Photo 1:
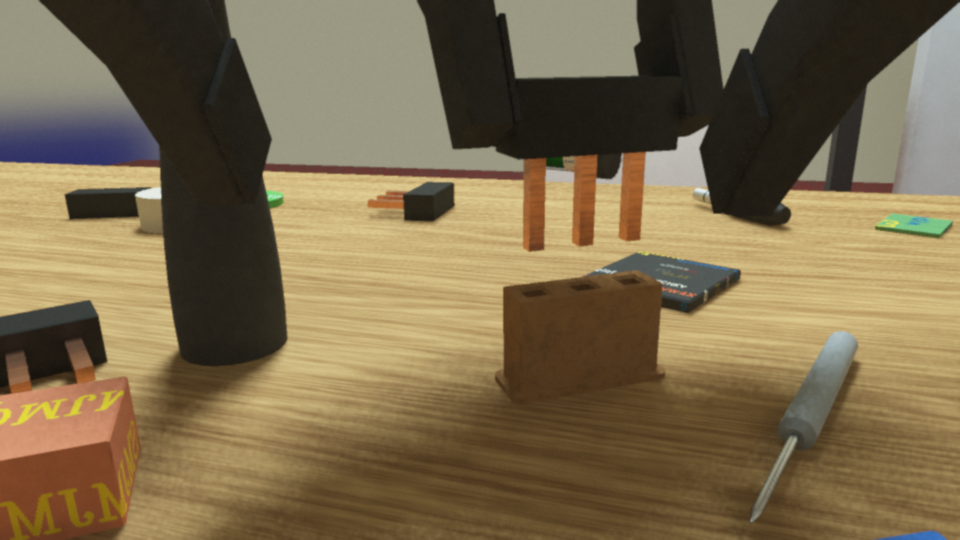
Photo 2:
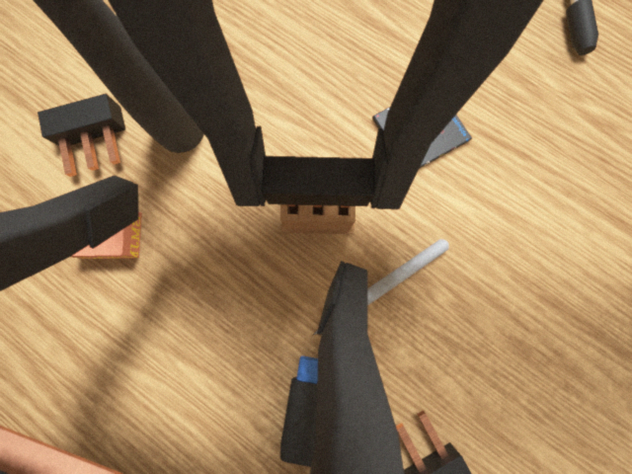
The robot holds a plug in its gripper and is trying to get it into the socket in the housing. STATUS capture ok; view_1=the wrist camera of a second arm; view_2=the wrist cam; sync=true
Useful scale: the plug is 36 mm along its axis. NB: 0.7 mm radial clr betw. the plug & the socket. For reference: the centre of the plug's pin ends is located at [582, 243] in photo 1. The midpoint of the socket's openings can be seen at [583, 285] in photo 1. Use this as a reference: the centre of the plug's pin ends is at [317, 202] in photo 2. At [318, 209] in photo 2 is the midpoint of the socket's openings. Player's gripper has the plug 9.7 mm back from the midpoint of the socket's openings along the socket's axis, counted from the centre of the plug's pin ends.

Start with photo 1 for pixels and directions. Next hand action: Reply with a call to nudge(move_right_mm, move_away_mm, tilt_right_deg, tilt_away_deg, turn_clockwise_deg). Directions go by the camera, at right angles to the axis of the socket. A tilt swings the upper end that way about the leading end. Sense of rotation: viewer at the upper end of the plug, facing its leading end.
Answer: nudge(0.4, -0.5, 0, 0, 0)
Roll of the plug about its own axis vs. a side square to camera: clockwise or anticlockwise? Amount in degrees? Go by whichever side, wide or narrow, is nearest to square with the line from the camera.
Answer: Anticlockwise, 28°
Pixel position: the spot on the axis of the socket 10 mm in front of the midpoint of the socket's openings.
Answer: [584, 243]
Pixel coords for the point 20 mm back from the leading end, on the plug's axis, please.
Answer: [585, 154]
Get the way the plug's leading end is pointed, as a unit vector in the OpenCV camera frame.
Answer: [0.01, 0.95, 0.30]
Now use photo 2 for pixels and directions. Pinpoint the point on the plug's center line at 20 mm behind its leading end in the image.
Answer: [318, 189]
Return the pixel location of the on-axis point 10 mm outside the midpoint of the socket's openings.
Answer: [318, 204]
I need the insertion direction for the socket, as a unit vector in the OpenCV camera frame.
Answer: [0.00, 0.15, 0.99]
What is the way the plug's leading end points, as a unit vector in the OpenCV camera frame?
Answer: [0.00, 0.15, 0.99]
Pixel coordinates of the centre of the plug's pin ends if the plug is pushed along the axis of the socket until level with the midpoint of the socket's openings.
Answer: [317, 208]
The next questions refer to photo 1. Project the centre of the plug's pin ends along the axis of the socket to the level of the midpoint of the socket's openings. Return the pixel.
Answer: [581, 284]
